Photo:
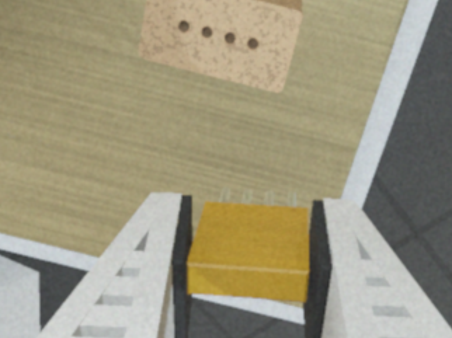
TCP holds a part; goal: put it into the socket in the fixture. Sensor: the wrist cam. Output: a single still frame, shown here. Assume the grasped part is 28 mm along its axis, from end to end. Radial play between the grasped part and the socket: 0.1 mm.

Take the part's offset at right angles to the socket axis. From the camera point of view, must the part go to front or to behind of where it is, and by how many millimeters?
To front, 21 mm

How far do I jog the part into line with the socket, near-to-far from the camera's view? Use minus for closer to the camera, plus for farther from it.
-21 mm

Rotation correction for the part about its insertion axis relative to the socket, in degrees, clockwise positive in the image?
+11

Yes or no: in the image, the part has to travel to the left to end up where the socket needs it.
Yes

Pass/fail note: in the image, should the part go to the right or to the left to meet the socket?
To the left
